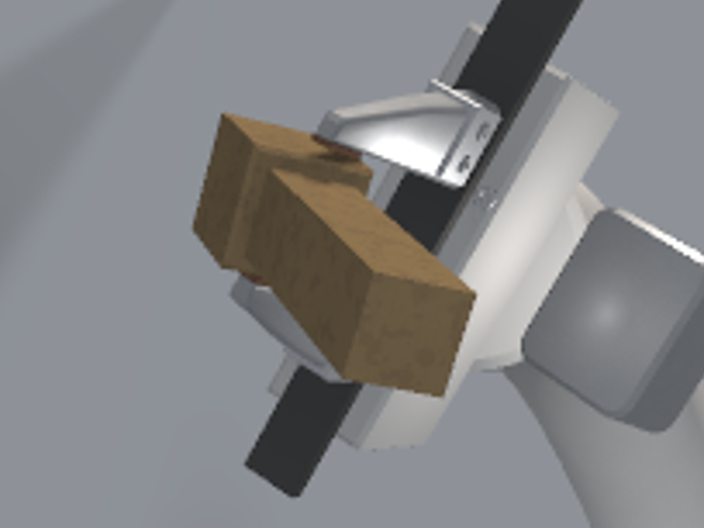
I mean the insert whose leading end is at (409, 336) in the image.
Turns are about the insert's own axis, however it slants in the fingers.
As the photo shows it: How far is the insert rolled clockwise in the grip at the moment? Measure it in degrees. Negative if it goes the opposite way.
-13

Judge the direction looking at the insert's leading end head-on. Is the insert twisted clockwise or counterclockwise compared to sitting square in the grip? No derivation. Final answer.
Counterclockwise
